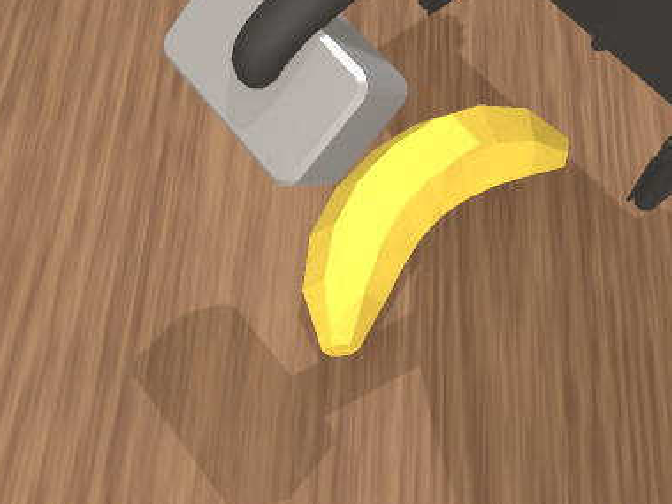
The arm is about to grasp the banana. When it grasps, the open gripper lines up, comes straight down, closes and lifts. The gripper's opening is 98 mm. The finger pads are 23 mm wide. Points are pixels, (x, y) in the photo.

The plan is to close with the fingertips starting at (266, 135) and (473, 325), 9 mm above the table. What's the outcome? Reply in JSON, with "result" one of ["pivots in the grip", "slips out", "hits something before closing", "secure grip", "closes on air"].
{"result": "secure grip"}
